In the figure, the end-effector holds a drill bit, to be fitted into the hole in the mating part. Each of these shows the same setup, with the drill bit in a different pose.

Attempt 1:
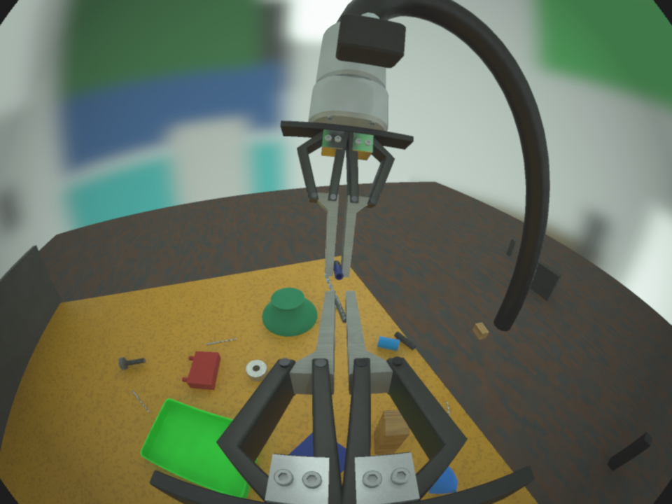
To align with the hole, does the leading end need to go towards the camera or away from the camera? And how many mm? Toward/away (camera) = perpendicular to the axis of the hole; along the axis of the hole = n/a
4.0 mm away
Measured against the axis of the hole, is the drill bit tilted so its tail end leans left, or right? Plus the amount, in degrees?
6 degrees right
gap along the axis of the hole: 0.3 mm

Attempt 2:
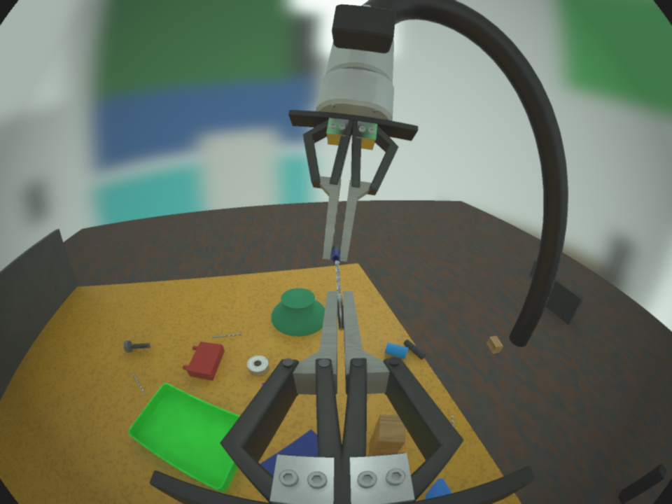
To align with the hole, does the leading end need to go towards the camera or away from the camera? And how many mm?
1.0 mm towards
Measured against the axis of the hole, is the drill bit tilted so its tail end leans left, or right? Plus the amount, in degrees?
3 degrees right
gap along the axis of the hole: 3.9 mm

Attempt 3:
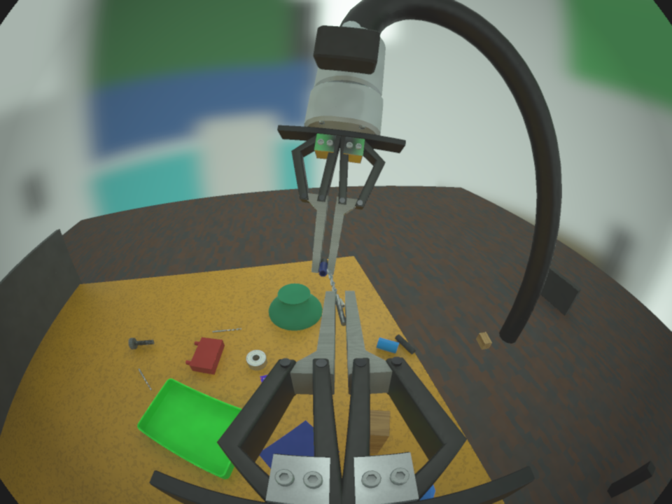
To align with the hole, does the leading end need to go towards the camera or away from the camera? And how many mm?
9.5 mm away
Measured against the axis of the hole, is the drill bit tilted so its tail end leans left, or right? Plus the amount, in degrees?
10 degrees right
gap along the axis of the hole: 11.7 mm

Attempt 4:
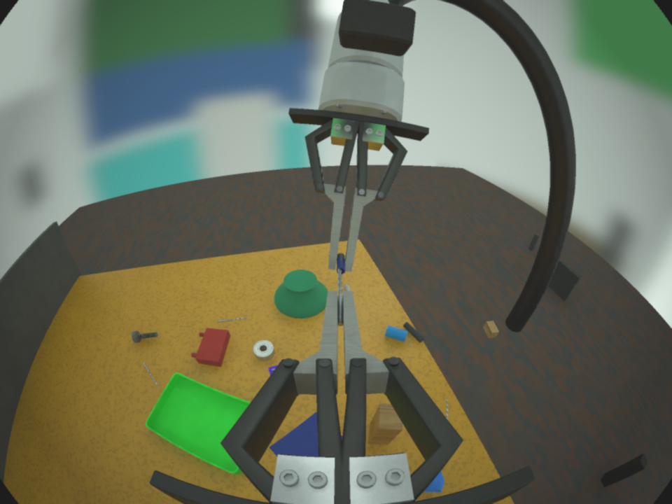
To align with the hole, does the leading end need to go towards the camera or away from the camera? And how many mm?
1.0 mm away
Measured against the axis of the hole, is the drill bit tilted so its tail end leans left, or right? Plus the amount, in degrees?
0 degrees
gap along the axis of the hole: 0.2 mm

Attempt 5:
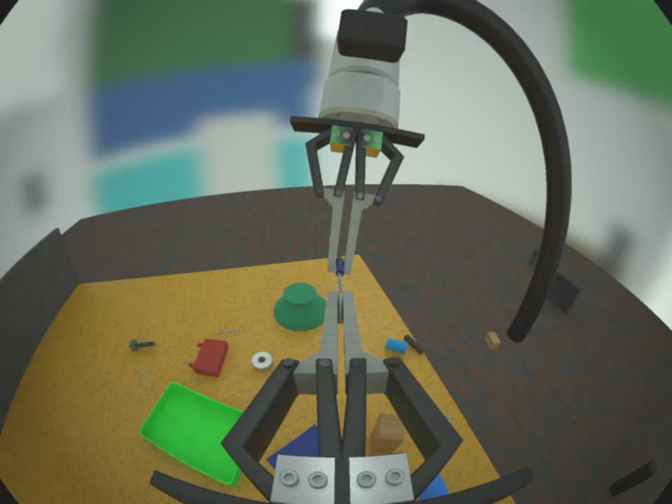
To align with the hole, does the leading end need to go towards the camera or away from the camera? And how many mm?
0.0 mm
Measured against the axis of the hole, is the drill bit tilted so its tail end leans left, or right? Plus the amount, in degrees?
0 degrees
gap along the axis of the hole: 0.1 mm

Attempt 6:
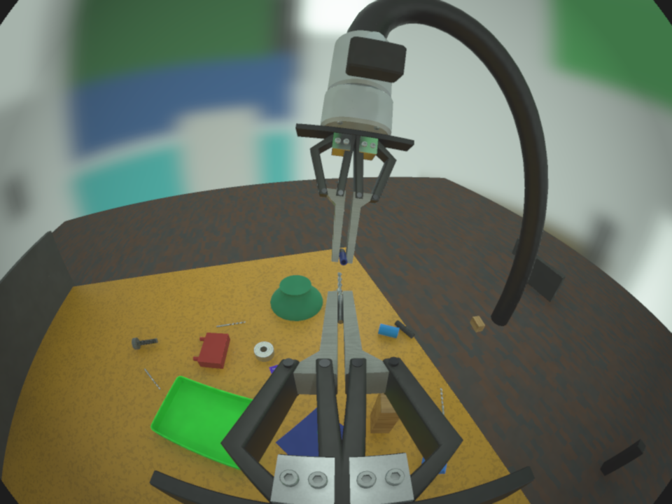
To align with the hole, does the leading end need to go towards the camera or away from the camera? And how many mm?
6.6 mm away
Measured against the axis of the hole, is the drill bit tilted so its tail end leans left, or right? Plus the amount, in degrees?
4 degrees left
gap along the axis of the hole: 31.0 mm

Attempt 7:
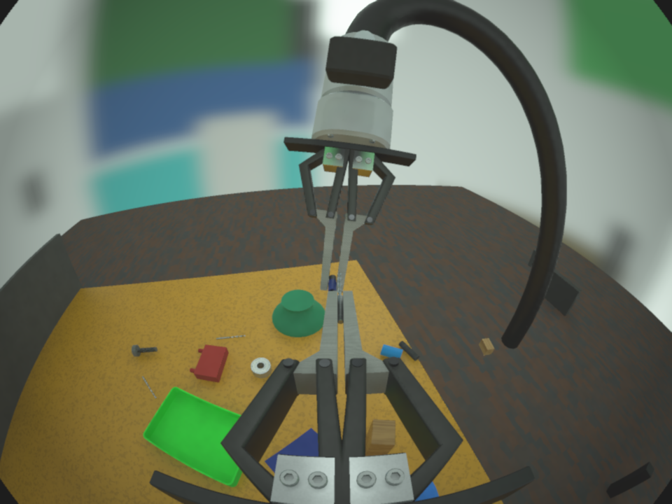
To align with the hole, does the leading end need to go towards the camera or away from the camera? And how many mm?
18.4 mm away
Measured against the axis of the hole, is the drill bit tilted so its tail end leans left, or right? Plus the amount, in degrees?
0 degrees
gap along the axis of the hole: 3.0 mm
